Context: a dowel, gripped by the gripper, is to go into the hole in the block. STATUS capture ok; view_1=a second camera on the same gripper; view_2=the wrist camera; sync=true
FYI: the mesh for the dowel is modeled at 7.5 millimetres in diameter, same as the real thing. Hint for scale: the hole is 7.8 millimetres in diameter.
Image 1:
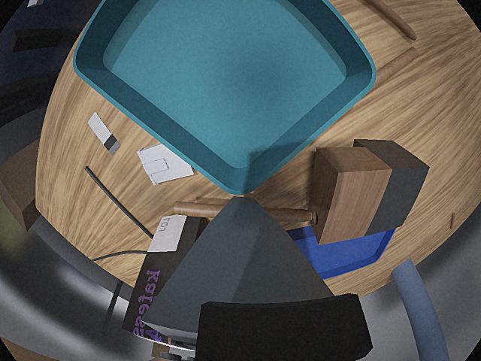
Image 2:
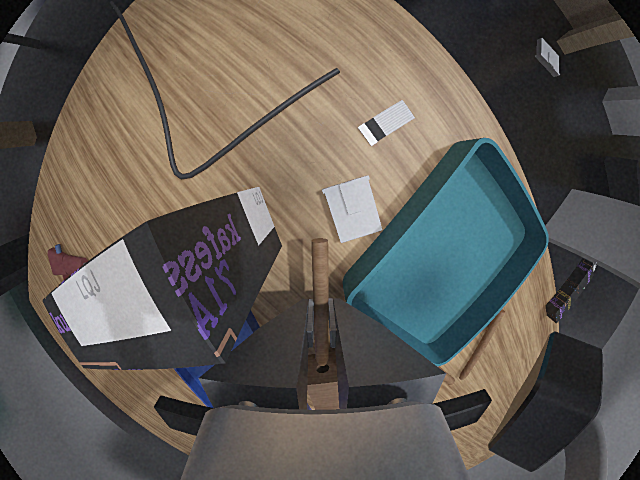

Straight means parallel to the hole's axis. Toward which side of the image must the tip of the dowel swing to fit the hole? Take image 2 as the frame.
Right
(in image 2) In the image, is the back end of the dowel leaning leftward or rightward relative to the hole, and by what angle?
Rightward, 10°
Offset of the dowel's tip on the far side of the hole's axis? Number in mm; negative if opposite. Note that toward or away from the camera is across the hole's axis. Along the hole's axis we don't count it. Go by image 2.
+2.1
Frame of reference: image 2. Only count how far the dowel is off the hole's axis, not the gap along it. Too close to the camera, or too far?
Too far.
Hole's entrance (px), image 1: (315, 218)
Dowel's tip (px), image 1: (310, 215)
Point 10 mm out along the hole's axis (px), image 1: (298, 220)
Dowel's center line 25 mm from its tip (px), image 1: (267, 214)
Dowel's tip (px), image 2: (322, 363)
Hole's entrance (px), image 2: (322, 368)
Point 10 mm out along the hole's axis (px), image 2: (319, 357)
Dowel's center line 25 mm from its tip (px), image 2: (321, 330)
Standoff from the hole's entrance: 2.5 mm
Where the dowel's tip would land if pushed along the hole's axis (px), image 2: (322, 365)
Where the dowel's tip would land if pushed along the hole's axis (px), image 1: (314, 215)
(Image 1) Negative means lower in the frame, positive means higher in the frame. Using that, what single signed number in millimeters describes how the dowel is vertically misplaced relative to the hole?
+1.6 mm
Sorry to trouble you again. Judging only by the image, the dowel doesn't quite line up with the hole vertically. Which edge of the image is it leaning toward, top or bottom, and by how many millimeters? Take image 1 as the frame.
Top, 1.6 mm
